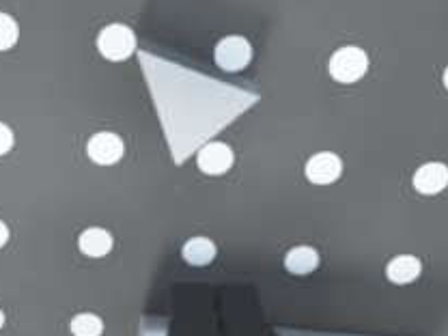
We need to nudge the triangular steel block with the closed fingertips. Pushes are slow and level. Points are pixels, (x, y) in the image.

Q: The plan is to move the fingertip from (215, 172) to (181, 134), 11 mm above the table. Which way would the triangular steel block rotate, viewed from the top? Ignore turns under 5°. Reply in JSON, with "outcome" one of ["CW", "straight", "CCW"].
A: {"outcome": "CW"}
